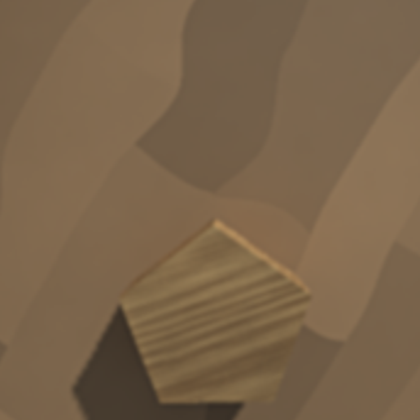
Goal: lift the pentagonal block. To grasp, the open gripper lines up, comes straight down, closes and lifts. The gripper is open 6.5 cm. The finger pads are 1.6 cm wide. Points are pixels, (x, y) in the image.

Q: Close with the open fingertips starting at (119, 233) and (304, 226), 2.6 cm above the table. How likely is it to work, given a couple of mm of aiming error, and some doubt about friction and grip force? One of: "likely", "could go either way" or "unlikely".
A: unlikely
